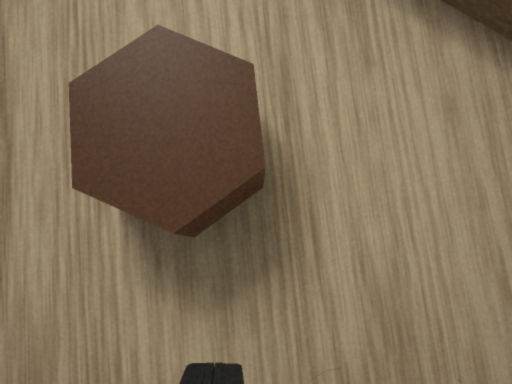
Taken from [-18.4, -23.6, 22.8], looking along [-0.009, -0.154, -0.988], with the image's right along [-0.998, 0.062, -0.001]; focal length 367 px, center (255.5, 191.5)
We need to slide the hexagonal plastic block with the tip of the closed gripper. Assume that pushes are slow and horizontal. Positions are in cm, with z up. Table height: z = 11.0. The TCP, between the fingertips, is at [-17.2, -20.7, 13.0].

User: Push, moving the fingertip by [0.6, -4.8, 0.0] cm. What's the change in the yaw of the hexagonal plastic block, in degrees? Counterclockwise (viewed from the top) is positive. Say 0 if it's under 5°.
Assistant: 0

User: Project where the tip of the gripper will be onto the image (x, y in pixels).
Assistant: [184, 185]

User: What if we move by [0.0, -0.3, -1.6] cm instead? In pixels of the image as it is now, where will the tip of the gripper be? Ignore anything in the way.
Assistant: [220, 342]

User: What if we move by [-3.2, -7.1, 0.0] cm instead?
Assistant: [319, 95]
